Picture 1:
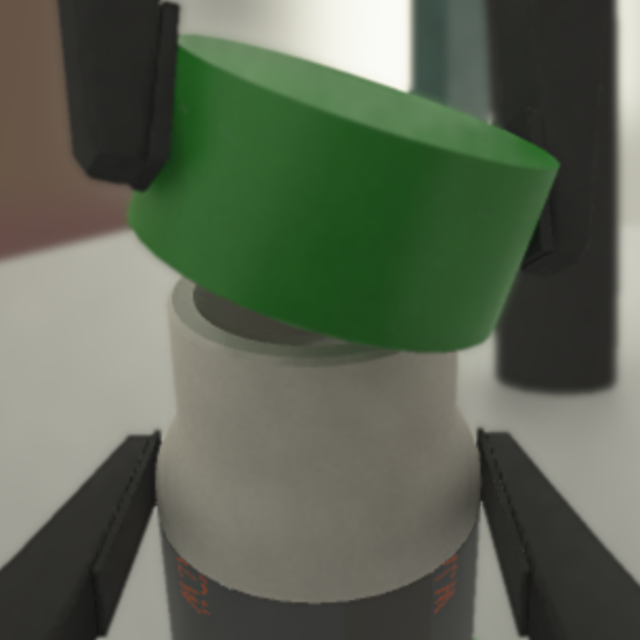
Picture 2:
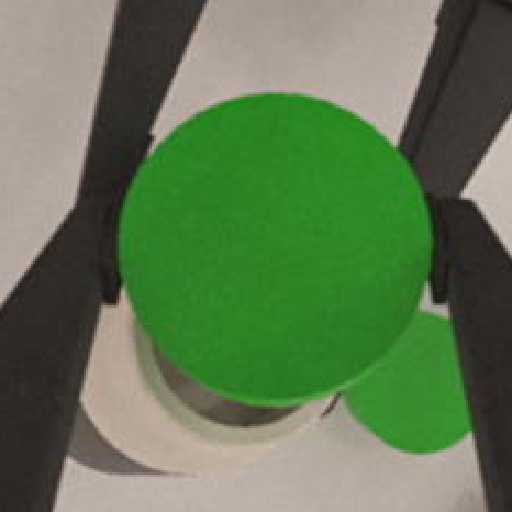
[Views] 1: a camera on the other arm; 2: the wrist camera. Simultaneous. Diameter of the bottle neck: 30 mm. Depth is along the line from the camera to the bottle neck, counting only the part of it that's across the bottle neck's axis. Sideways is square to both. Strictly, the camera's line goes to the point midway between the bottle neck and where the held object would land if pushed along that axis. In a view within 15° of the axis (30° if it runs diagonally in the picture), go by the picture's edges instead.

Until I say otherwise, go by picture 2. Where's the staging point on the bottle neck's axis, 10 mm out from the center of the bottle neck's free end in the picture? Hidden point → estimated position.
[270, 321]

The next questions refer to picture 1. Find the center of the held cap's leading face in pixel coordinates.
[312, 264]

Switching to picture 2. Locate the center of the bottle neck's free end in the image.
[244, 331]

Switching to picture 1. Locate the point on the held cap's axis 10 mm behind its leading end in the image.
[346, 163]

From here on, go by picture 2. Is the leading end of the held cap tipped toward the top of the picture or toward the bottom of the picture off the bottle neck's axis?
down

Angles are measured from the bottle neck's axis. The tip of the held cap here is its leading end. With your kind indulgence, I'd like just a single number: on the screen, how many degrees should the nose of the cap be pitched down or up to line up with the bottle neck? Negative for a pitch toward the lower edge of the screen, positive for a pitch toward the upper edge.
+8°

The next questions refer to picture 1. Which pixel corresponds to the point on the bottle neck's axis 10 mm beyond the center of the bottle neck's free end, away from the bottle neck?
[311, 195]

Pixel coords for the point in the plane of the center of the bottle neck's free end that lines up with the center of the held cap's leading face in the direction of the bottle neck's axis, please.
[314, 323]

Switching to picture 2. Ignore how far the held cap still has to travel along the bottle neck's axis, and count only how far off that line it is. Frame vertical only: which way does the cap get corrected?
Toward the bottom

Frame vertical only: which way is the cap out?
Toward the top

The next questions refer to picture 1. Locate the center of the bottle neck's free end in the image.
[313, 287]

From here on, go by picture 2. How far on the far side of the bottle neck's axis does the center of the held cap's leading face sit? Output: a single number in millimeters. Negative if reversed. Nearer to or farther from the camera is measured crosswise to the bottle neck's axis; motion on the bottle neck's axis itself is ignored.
5

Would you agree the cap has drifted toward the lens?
No

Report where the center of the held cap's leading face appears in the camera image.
[277, 266]

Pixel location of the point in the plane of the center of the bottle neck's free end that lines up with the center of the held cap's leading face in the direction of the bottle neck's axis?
[262, 274]

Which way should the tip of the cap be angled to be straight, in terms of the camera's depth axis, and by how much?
Toward the camera, 19°

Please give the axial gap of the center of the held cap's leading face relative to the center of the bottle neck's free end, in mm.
6

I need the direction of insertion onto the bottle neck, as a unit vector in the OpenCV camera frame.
[-0.37, 0.19, 0.91]

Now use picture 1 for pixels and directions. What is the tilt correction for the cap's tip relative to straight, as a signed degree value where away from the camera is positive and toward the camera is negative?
+7°

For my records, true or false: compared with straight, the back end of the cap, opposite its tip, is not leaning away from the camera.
False
